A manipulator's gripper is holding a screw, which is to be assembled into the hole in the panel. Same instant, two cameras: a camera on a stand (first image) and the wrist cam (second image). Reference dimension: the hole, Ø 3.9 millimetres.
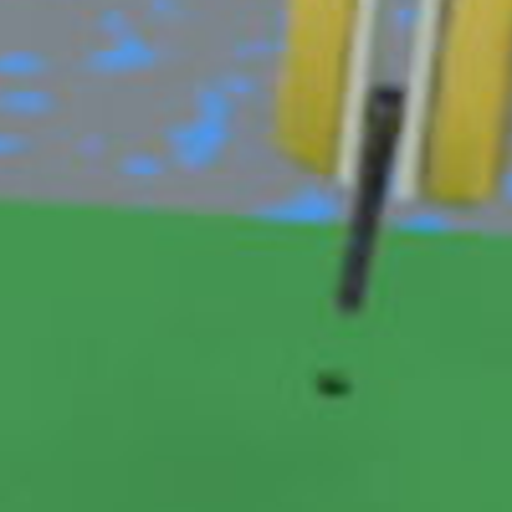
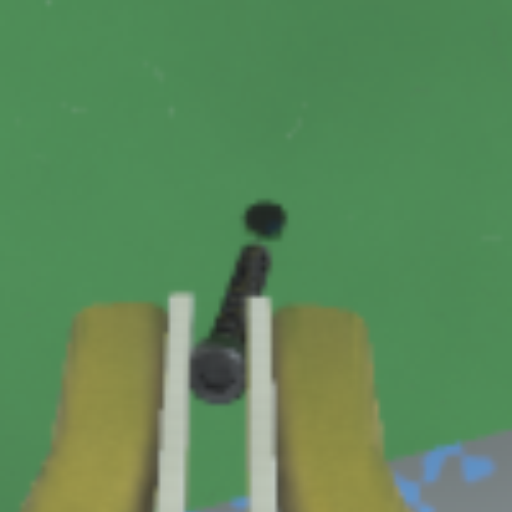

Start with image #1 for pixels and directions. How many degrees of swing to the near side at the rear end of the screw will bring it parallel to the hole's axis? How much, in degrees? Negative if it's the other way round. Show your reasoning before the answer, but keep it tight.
If it were straight, the screw would be seen about 53° from end-on
It's seen about 49° from end-on
Its rear end leans 53 - 49 = 4° to the near side, so its tip points to the far side
So: -4
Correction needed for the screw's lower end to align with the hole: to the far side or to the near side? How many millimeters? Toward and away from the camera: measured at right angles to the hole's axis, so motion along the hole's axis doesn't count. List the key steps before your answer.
Image #1: tip at (347, 305), hole at (332, 382)
Image #2: tip at (255, 258), hole at (264, 222)
Let g be the gap along the axis, d the offset away from image #1's camera, and s the offset to the right in image #1
s ≈ 0.9 mm
In image #1 it looks 7.7 mm out along the axis: 0.78 g + 0.62 d = 7.7
In image #2 it looks 3.1 mm out along the axis: 0.34 g + 0.91 d + 0.24 s = 3.1
Solving: g = 10.5 mm, d = -0.7 mm
So: far side, 0.7 mm
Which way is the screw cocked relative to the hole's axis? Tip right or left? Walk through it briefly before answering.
Tip at (347, 305)
20 mm back along its center line: (380, 148)
If it were straight, that would be at (359, 137)
The difference has a component of 21.8 px right
At about 10.63 px/mm, that's 21.8 / 10.63 = 2.1 mm
Its rear end leans asin(2.1 / 20) = 6° that way, so its tip points left
So: left
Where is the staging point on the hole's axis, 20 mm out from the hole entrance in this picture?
(344, 221)
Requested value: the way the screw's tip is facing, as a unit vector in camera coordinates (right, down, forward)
[-0.07, 0.67, 0.74]
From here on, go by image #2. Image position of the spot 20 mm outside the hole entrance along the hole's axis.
(269, 305)
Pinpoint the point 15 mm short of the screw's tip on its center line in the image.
(234, 321)
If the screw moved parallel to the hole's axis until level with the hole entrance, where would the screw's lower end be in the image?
(254, 218)
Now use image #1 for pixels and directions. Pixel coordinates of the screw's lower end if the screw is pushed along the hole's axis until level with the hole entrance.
(341, 387)
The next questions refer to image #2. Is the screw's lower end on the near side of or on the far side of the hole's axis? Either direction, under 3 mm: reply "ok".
ok
